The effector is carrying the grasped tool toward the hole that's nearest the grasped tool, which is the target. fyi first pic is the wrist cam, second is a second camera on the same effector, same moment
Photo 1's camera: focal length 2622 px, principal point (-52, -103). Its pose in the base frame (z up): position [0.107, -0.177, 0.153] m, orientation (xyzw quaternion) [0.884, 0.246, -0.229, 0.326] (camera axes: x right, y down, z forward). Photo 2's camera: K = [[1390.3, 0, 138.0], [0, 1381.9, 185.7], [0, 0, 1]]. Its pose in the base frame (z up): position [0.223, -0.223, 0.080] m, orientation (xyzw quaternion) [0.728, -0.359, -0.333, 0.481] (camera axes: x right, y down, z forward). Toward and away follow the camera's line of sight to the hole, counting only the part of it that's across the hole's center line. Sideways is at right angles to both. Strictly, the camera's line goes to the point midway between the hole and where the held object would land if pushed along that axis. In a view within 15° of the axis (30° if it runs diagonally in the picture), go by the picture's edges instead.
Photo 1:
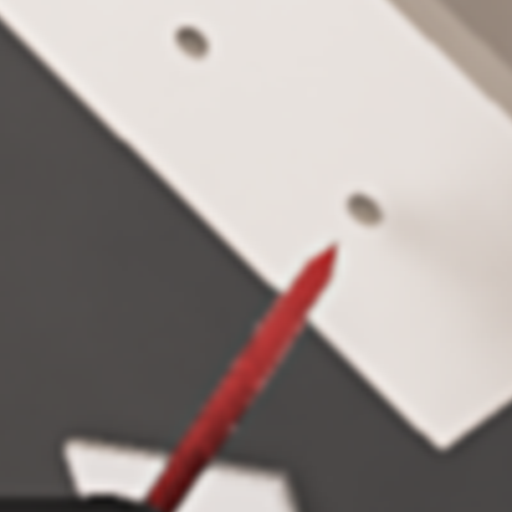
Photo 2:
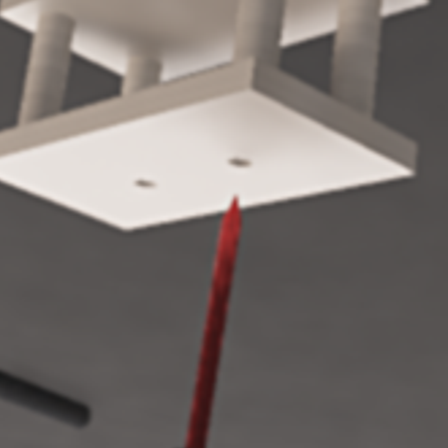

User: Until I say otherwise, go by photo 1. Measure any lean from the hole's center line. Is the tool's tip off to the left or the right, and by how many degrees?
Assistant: The left, 4°
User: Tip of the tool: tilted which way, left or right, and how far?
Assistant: 4° to the left
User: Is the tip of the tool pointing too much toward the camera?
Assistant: No
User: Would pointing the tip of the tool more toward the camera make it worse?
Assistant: No
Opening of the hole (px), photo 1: (364, 210)
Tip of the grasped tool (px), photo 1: (337, 243)
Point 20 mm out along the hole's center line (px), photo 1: (218, 384)
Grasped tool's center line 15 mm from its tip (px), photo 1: (248, 374)
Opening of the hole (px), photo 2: (239, 162)
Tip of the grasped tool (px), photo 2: (236, 195)
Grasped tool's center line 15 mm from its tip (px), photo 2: (216, 317)
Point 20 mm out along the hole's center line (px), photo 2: (218, 331)
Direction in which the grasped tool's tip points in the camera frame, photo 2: [0.17, -0.89, 0.41]
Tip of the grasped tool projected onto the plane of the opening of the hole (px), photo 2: (240, 163)
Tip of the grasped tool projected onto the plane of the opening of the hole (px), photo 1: (364, 211)
